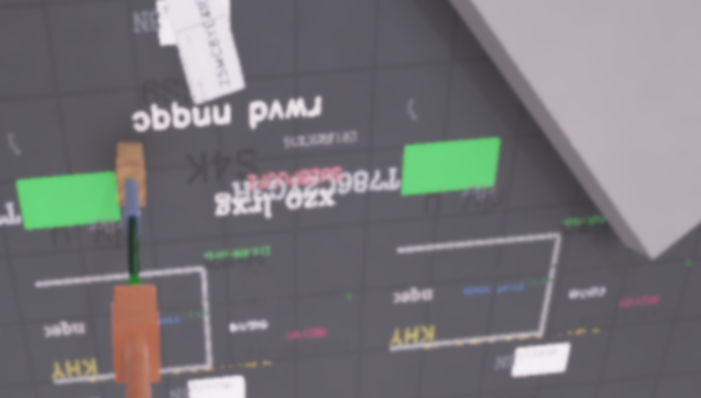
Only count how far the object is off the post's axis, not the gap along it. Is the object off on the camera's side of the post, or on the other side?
the camera's side
